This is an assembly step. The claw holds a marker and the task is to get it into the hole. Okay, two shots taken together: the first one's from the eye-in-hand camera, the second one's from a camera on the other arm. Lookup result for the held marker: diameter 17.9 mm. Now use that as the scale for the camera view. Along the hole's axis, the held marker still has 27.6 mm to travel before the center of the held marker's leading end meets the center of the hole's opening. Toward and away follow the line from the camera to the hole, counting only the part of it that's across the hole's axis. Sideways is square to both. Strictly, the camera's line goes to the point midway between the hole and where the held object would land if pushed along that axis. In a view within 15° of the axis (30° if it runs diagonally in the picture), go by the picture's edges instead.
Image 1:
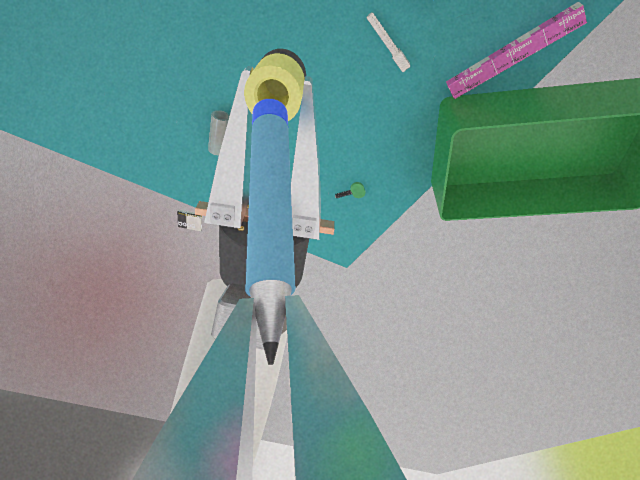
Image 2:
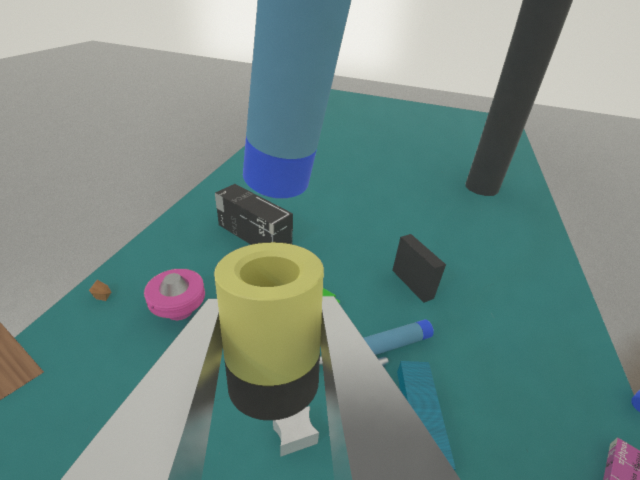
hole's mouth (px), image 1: (272, 96)
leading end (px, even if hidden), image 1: (270, 112)
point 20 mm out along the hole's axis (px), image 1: (267, 107)
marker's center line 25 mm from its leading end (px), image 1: (270, 146)
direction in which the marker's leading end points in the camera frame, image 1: [-0.08, -0.83, 0.56]
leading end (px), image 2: (275, 180)
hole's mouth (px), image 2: (269, 267)
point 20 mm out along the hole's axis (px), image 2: (267, 206)
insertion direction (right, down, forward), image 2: [-0.03, 0.89, 0.46]
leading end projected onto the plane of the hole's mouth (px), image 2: (277, 266)
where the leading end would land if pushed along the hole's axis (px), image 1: (276, 96)

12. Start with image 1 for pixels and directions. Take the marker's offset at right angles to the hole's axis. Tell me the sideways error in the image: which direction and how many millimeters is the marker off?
Right, 2.2 mm

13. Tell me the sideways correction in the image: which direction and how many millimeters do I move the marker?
Left, 2.2 mm

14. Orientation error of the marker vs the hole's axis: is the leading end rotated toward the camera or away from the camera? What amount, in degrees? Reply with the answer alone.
14.0° toward

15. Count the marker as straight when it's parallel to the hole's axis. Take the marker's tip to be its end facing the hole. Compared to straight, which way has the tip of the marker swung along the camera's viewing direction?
Toward the camera

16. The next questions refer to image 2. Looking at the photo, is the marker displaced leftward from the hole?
No

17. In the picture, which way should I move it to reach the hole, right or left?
left
